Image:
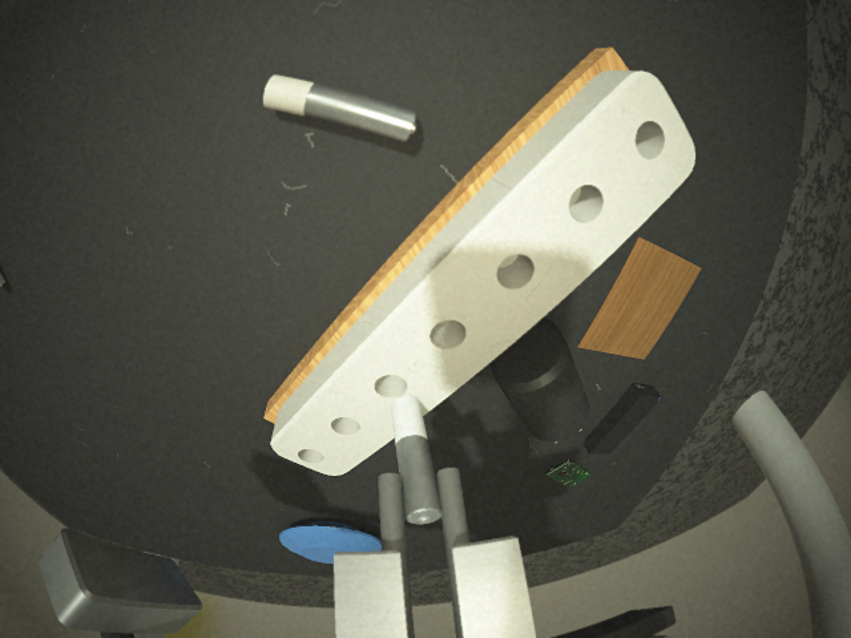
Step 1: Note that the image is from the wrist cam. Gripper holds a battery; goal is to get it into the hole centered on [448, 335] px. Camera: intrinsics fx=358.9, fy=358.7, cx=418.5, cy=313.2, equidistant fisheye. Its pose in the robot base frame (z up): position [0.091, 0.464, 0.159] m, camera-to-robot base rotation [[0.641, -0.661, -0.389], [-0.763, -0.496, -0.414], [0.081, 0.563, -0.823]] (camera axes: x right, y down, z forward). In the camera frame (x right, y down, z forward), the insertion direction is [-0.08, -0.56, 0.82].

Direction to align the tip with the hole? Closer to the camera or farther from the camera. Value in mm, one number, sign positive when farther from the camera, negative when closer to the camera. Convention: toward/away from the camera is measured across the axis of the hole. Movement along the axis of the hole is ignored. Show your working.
Tip at (405, 404), hole at (448, 335)
Gap along the axis ≈ 0.5 mm
Pushed straight in, it lands at (405, 403)
Its miss has a component of 62.3 px farther from the camera
Scale that way ≈ 2.17 px/mm
Offset = 62.3 / 2.17 = 28.7 mm
=> -28.7
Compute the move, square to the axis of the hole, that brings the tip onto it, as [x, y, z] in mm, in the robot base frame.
[32.1, 9.0, 0.0]
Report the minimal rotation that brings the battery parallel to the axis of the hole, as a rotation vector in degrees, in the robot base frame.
[-3, -3, 0]
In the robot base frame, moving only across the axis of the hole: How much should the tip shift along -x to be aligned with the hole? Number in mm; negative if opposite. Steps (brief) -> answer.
Move right ≈ 17.0 mm, along [0.72, -0.69, 0.00]
Move farther from the camera ≈ -28.7 mm, along [-0.69, -0.72, 0.00]
x: 17.0 × 0.72 + -28.7 × -0.69 = 32.0 mm
=> -32.0
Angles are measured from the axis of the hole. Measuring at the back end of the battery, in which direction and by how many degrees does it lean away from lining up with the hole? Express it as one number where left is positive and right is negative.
-4°
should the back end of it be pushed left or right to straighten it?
left
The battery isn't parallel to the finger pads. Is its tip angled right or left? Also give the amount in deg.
Left, 4°
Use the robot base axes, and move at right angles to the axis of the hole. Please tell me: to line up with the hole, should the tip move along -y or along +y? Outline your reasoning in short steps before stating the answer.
Move right ≈ 17.0 mm, along [0.72, -0.69, 0.00]
Move farther from the camera ≈ -28.7 mm, along [-0.69, -0.72, 0.00]
y: 17.0 × -0.69 + -28.7 × -0.72 = 8.9 mm
=> +y
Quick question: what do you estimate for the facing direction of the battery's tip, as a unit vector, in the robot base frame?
[-0.05, 0.05, -1.00]
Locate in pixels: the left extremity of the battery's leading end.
(391, 407)
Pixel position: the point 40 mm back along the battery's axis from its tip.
(422, 505)
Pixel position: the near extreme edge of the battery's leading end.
(403, 395)
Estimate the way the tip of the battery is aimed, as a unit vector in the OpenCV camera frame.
[-0.15, -0.55, 0.82]
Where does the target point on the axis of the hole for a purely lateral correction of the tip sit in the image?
(448, 335)
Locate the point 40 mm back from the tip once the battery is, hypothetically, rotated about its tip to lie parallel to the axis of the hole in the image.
(413, 506)
